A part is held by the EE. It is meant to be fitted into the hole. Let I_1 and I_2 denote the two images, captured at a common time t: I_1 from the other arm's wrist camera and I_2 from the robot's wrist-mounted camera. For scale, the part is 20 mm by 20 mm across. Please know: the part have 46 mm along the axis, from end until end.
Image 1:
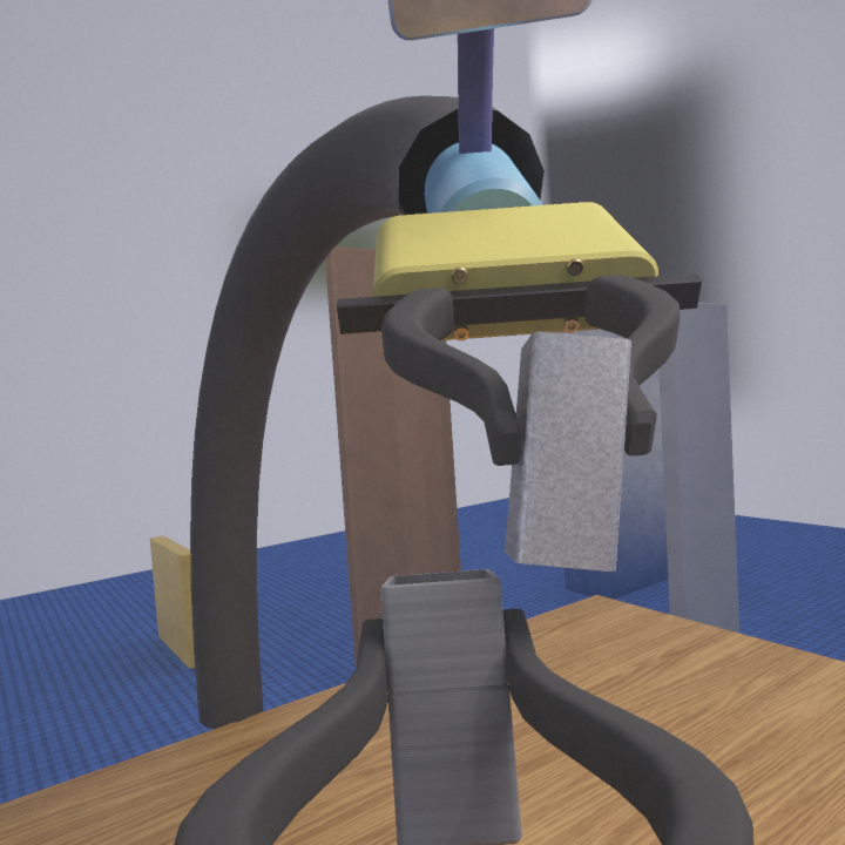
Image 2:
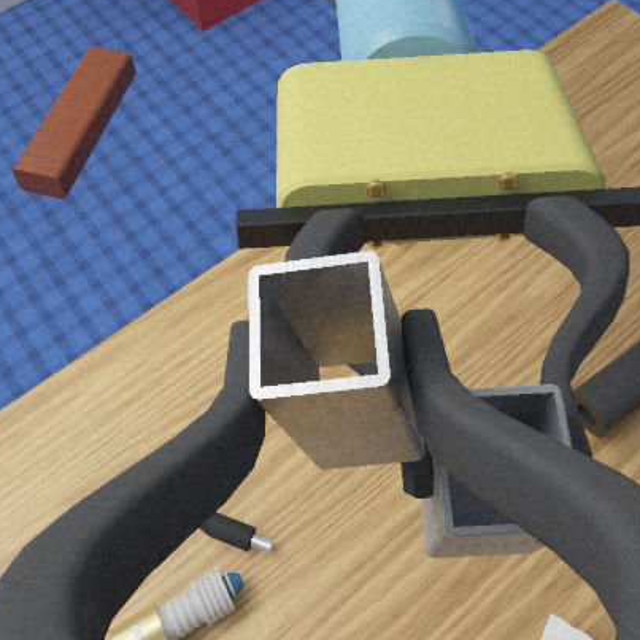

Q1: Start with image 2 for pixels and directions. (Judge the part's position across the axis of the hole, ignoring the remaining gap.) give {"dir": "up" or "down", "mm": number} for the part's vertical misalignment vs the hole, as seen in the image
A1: {"dir": "up", "mm": 8}
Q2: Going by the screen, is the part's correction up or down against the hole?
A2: The correction is down on the screen.
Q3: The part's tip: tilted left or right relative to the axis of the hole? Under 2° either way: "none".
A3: right
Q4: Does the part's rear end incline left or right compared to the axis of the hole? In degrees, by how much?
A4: left, 9°
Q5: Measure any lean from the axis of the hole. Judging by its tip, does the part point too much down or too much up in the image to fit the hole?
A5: down
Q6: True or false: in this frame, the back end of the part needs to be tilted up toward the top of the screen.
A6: False
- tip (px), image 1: (556, 561)
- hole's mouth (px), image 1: (440, 576)
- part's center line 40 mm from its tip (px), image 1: (570, 373)
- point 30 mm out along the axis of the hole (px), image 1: (430, 444)
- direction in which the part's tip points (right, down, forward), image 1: [-0.09, 0.99, -0.07]
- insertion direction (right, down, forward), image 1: [0.07, 0.99, -0.13]
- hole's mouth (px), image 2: (505, 457)
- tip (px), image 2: (365, 408)
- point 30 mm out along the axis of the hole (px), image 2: (533, 424)
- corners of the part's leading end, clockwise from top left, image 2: (310, 360), (413, 348), (425, 459), (315, 470)
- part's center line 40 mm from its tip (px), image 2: (324, 336)
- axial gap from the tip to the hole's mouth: 2 mm
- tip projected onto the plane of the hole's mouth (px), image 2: (365, 410)
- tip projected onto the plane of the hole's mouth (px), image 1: (557, 572)
